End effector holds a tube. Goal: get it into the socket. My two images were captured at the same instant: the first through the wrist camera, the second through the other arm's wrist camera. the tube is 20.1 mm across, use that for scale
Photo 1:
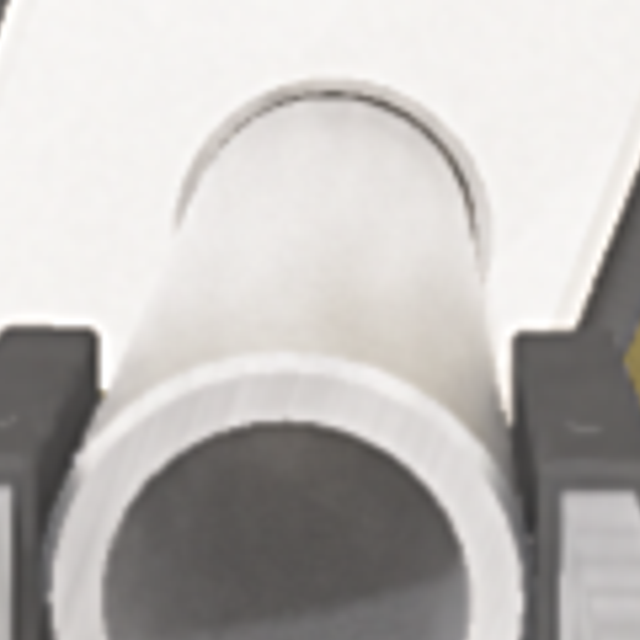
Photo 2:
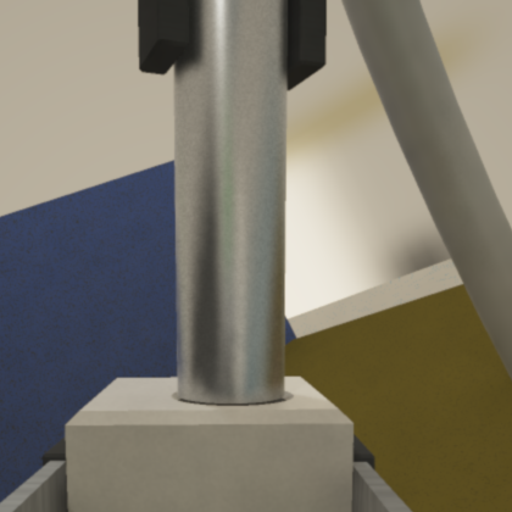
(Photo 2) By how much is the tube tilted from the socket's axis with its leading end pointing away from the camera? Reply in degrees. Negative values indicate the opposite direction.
0
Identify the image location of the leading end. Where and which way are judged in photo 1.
(328, 236)
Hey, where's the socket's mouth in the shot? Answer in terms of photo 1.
(332, 236)
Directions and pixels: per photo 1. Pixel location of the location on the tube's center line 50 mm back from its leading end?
(309, 405)
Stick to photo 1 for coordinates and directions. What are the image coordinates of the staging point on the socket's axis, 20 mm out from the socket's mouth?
(326, 291)
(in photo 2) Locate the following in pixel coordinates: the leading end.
(230, 394)
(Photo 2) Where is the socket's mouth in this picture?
(232, 395)
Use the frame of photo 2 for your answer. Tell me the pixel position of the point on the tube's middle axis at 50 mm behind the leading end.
(230, 117)
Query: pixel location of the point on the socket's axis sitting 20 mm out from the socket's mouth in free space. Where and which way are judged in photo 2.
(231, 287)
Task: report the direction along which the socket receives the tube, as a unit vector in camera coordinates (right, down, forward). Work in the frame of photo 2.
[0.01, 0.99, 0.11]
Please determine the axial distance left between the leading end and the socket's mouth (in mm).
0 mm
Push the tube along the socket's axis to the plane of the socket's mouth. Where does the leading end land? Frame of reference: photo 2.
(230, 395)
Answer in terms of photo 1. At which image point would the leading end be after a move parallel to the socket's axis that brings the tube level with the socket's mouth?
(328, 236)
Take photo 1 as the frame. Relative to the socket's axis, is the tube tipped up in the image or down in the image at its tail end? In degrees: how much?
0°
